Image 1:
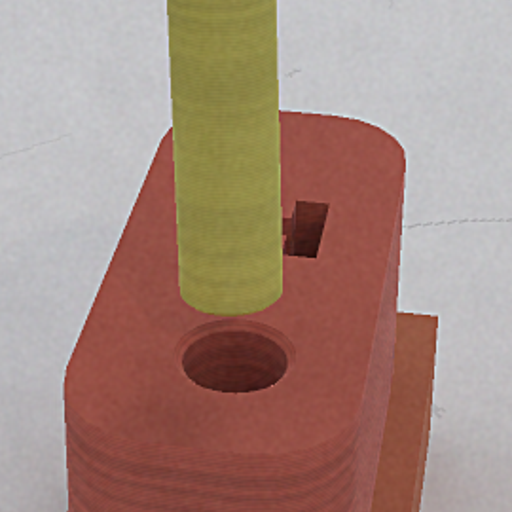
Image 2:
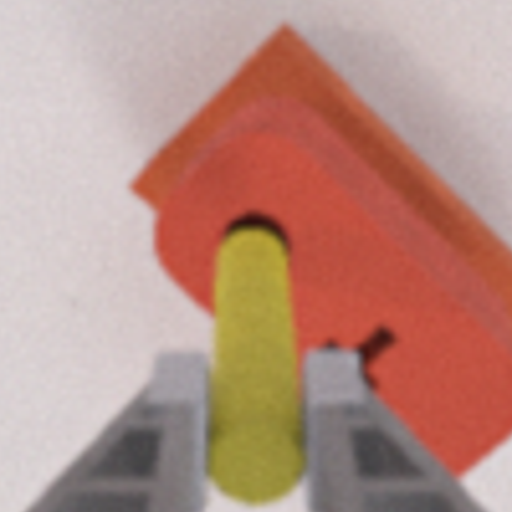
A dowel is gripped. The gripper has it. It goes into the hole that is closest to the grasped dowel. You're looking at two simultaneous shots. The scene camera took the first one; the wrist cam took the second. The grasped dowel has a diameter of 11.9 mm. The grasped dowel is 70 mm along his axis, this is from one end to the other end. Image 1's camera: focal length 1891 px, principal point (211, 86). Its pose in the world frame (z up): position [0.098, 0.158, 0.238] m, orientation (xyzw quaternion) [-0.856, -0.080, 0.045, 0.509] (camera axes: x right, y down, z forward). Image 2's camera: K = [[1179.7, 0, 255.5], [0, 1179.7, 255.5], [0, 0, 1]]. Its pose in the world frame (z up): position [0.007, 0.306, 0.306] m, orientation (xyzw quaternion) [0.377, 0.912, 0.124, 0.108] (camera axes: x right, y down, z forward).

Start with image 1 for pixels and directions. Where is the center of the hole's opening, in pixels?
(234, 355)
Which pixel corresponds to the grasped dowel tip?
(231, 294)
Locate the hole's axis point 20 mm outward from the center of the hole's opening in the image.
(236, 210)
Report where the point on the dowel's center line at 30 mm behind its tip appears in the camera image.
(223, 51)
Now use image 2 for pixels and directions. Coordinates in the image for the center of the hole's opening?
(254, 247)
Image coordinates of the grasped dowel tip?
(251, 260)
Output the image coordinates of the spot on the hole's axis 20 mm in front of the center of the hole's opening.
(241, 283)
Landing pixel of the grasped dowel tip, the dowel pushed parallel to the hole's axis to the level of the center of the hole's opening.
(256, 246)
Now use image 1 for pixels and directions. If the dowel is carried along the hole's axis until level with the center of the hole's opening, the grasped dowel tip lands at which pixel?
(230, 353)
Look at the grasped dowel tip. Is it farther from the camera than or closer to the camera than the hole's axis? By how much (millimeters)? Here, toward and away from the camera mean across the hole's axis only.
0 mm
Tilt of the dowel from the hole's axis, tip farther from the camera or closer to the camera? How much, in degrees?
closer, 7 deg
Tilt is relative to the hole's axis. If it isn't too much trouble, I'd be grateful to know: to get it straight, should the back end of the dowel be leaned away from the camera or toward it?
Toward
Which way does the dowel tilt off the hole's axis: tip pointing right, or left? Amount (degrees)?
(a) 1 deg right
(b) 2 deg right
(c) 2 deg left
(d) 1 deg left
b
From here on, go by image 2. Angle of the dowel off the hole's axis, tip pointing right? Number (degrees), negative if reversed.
-7
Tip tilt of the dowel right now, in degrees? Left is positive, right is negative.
+7°
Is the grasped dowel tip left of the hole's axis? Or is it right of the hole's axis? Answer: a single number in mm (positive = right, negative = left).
0
